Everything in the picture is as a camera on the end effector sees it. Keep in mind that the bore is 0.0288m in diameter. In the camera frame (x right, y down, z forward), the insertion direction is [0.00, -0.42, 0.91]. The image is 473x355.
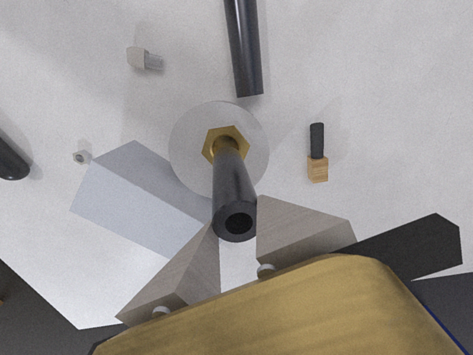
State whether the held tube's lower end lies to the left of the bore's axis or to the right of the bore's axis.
right

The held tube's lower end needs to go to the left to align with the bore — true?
yes

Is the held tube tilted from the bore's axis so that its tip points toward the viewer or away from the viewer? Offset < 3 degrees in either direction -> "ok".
ok

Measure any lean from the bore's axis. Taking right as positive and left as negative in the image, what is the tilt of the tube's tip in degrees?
-7°

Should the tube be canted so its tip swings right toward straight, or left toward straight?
Right

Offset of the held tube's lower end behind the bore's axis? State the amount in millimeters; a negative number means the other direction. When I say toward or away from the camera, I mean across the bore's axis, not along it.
4.7

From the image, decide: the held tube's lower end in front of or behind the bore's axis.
behind
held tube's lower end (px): [227, 160]
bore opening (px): [225, 149]
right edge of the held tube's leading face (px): [241, 162]
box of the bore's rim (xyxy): [211, 135, 239, 162]
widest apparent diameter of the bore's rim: 28 px
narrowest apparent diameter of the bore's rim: 26 px
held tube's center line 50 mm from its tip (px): [232, 185]
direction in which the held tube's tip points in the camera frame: [-0.11, -0.44, 0.89]

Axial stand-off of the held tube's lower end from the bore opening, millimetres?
Hard to tell from this far: probably 5 to 25 mm. A closer look would settle it.
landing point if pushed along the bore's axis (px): [228, 154]
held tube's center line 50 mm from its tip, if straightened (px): [224, 184]
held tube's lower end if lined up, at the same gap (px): [224, 155]
